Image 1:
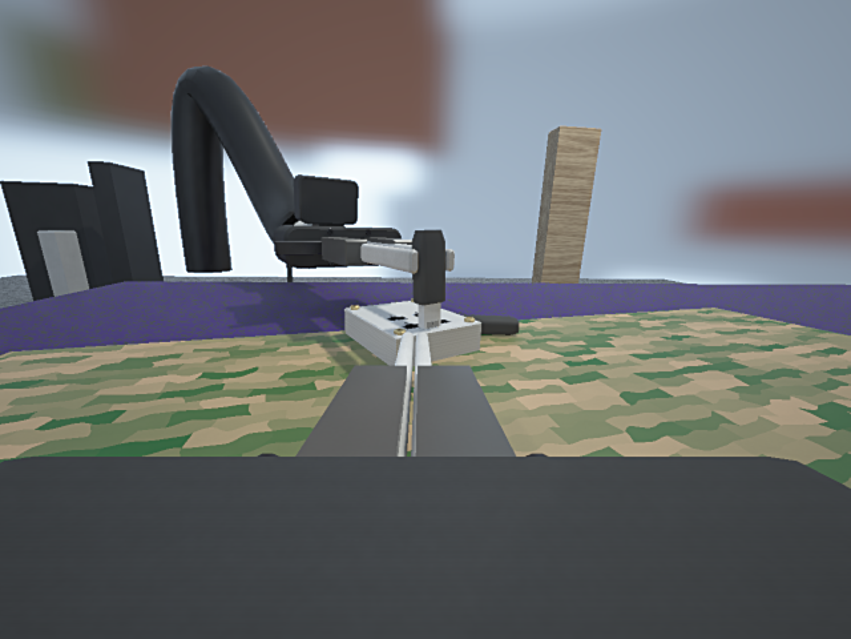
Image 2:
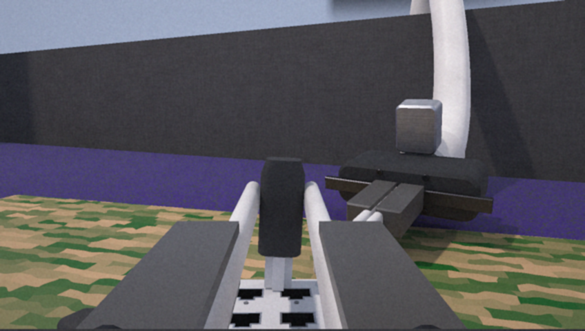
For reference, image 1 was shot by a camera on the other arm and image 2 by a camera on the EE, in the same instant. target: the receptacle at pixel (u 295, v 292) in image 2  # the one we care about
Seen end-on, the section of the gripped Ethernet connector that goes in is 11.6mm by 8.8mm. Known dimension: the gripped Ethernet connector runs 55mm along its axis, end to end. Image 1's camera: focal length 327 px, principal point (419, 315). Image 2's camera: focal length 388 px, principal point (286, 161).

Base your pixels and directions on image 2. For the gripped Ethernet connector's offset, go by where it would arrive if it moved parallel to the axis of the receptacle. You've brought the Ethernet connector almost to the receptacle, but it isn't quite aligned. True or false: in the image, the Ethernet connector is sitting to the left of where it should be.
True
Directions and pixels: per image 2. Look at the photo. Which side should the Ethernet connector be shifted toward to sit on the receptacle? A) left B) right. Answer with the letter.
B
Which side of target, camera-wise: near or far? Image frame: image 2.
Far.
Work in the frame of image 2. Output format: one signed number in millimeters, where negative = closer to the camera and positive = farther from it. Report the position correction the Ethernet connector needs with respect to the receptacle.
-6.2
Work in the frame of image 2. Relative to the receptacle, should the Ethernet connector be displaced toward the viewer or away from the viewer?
Toward the viewer
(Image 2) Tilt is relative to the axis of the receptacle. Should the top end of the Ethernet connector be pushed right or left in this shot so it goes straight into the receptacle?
Left.
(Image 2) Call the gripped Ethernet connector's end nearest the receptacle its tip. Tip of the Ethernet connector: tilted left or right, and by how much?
Left by 3°
